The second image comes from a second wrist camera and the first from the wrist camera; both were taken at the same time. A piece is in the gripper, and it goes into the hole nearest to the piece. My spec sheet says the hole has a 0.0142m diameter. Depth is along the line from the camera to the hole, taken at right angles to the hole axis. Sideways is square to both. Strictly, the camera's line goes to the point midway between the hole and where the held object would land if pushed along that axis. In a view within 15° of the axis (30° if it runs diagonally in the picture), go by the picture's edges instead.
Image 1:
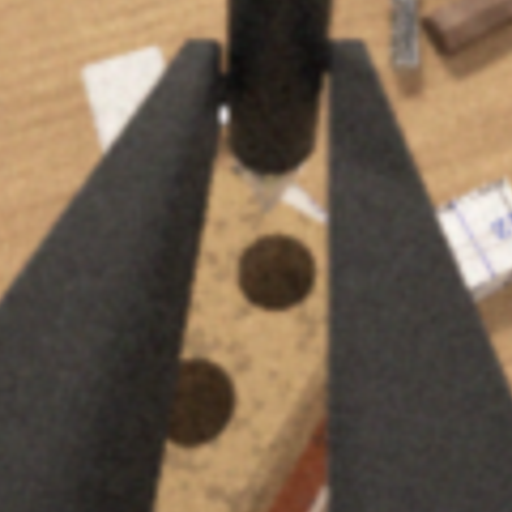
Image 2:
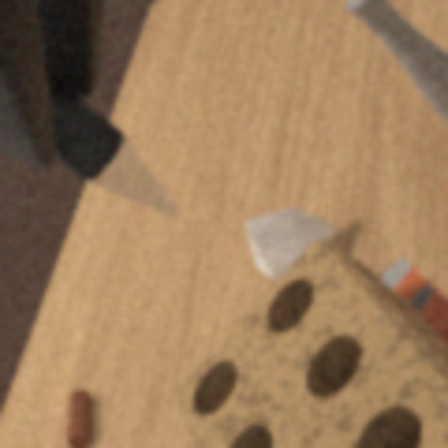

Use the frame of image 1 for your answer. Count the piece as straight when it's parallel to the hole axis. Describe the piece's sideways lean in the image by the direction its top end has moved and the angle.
Right, 4.9°
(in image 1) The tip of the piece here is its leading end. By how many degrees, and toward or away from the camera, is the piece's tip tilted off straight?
4.9 degrees, toward the camera.
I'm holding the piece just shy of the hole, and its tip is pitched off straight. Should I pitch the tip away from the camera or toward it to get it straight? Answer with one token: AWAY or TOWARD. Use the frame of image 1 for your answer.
AWAY
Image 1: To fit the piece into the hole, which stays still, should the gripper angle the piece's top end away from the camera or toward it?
Angle the top end 4.9 degrees toward the camera.
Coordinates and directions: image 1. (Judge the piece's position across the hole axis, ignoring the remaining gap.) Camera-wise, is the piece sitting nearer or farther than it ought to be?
nearer
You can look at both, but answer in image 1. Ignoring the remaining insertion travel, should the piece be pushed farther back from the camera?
Yes.
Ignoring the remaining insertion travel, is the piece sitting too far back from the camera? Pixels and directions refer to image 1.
No.
